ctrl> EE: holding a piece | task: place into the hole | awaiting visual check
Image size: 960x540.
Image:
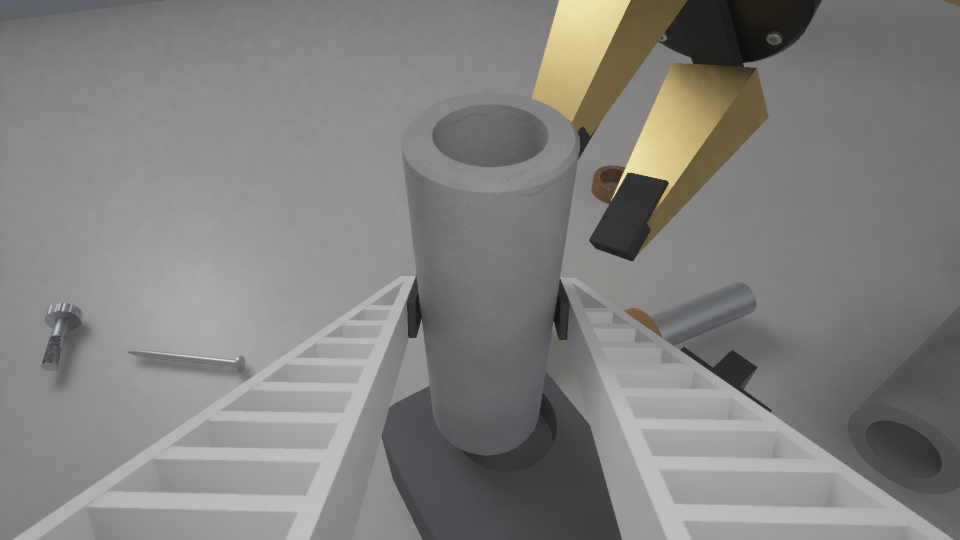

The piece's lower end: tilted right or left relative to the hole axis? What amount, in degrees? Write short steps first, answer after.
Lower end at [486, 404]
50 mm back along its center line: [487, 307]
If it were straight, that would be at [487, 307]
The difference has a component of 0.0 px right
At about 3.69 px/mm, that's 0.0 / 3.69 = 0.0 mm
Its rear end leans asin(0.0 / 50) = 0° that way
Answer: 0°
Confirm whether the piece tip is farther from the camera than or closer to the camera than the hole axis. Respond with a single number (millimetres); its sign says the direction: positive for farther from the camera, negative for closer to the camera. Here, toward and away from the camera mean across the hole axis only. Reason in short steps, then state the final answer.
Lower end at [486, 404], hole at [504, 421]
Gap along the axis ≈ 8.6 mm
Pushed straight in, it lands at [485, 417]
Its miss has a component of 2.7 px farther from the camera
Scale that way ≈ 2.61 px/mm
Offset = 2.7 / 2.61 = 1.0 mm
Answer: 1.0
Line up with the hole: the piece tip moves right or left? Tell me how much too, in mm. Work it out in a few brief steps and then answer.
Lower end at [486, 404], hole at [504, 421]
Gap along the axis ≈ 8.6 mm
Pushed straight in, it lands at [485, 417]
Its miss has a component of 18.8 px left
Scale that way ≈ 2.89 px/mm
Offset = 18.8 / 2.89 = 6.5 mm
Answer: 6.5 mm right
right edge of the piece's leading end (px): [539, 407]
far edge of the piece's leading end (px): [488, 360]
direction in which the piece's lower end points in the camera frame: [0.01, 0.70, 0.71]
